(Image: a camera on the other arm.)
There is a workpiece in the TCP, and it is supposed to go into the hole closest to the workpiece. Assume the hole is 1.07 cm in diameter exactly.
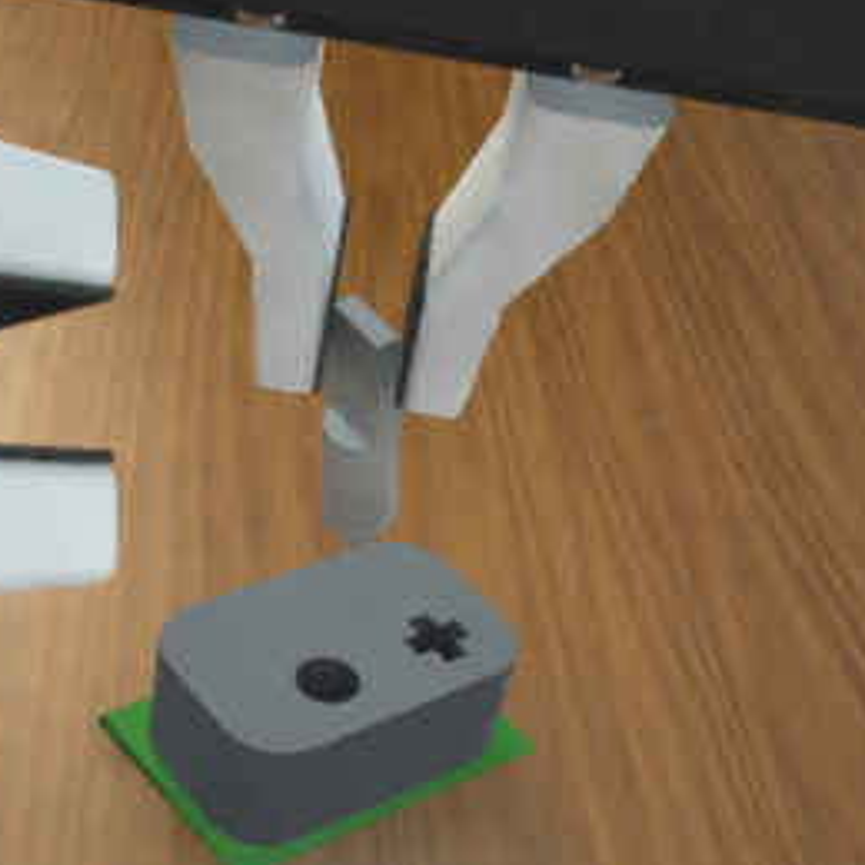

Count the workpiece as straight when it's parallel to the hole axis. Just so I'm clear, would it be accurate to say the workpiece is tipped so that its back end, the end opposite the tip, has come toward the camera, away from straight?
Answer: Yes
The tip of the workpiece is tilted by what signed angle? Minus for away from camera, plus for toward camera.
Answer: -15°
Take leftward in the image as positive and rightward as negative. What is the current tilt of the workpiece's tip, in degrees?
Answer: -6°
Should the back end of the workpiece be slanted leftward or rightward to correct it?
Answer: It should be slanted rightward.
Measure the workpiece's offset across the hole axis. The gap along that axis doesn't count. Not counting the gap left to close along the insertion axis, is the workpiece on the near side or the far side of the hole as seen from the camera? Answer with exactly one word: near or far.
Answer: near
